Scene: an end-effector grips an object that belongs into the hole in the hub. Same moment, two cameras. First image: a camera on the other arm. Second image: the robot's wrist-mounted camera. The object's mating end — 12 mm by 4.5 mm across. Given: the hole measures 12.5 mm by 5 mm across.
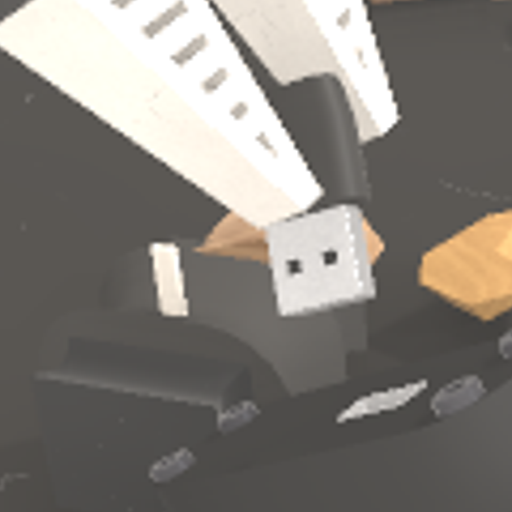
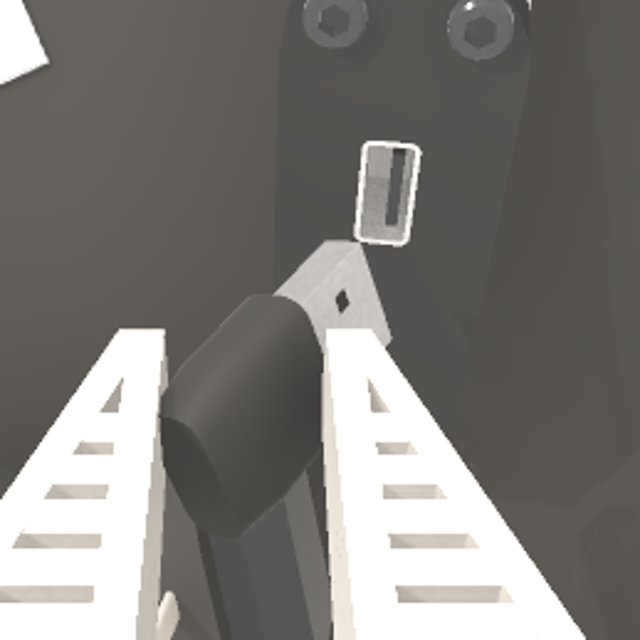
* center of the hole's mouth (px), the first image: (381,401)
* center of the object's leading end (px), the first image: (327,306)
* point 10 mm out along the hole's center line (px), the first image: (344,333)
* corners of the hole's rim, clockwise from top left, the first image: (338,419), (362,400), (425,383), (401,403)
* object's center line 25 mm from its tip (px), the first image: (294,120)
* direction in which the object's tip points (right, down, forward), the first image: [0.18, 0.96, -0.20]
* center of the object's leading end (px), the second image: (359,290)
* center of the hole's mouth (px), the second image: (386,194)
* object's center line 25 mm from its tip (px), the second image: (221,447)
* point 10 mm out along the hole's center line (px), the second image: (380,252)
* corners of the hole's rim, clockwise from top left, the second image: (368,144), (415,148), (403,241), (359,237)
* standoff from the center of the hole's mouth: 14 mm
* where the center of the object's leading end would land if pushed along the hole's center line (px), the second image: (369,209)
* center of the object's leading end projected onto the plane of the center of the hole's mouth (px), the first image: (377,398)
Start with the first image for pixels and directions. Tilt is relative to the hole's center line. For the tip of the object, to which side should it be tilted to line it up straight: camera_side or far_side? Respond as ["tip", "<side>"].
["tip", "far_side"]
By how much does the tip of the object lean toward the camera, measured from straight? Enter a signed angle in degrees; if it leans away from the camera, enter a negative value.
17°
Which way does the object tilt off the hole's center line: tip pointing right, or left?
left
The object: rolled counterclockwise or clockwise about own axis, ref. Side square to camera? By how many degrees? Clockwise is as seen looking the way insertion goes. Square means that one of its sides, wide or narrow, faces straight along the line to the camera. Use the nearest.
clockwise, 27°
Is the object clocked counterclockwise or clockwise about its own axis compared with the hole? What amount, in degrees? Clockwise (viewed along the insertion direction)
counterclockwise, 24°
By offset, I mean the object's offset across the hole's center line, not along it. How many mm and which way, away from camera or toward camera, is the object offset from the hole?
3 mm away from the camera.
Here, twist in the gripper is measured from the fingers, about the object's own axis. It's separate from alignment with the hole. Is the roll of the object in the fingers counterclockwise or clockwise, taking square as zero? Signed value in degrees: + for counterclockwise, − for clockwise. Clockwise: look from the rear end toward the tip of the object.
24
